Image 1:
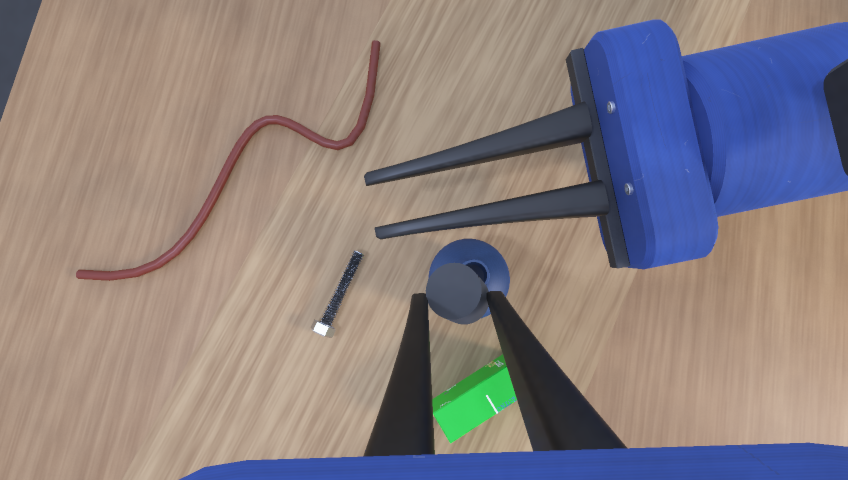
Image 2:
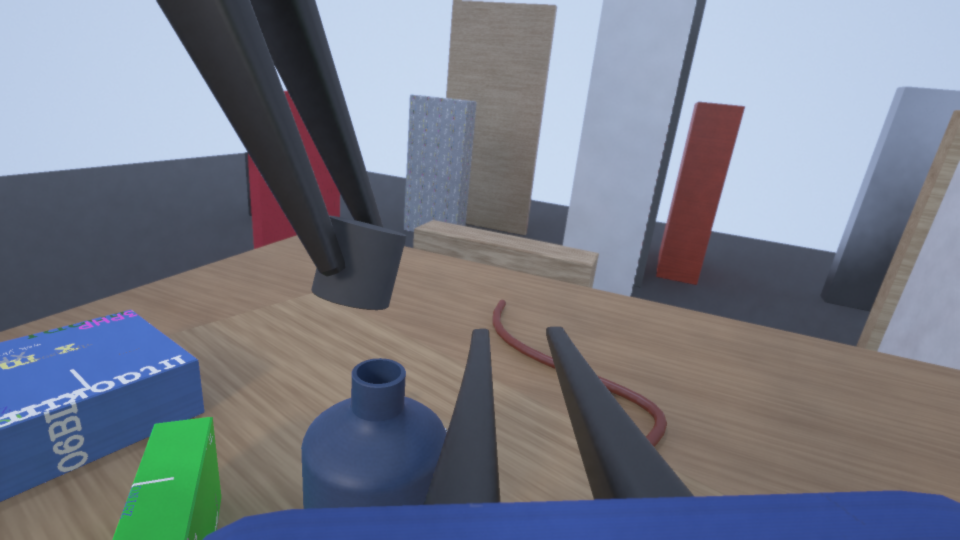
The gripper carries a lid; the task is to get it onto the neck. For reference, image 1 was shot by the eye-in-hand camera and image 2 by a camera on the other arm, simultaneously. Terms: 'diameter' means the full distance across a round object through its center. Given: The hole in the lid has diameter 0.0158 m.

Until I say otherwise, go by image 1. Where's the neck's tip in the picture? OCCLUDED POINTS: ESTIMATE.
[474, 275]

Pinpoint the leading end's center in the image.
[464, 298]

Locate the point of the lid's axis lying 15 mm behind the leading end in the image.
[456, 292]

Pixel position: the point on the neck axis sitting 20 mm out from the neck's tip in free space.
[479, 270]

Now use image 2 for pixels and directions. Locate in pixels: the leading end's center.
[350, 298]

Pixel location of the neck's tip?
[379, 371]

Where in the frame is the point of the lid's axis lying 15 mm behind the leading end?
[364, 244]

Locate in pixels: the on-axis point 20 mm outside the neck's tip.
[381, 302]

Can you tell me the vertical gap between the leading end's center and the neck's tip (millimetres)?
16.6

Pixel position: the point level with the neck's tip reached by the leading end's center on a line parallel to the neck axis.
[350, 353]

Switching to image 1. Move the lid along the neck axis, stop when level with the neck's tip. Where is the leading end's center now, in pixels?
[461, 299]

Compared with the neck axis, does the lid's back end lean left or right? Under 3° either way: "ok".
left

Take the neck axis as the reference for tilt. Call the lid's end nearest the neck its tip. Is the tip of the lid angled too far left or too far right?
Too far right

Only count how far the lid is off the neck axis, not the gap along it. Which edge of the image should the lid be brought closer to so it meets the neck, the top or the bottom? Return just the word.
top

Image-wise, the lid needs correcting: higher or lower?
Higher

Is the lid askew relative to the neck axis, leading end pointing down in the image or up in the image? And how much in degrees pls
7° down

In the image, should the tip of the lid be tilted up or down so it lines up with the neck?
up
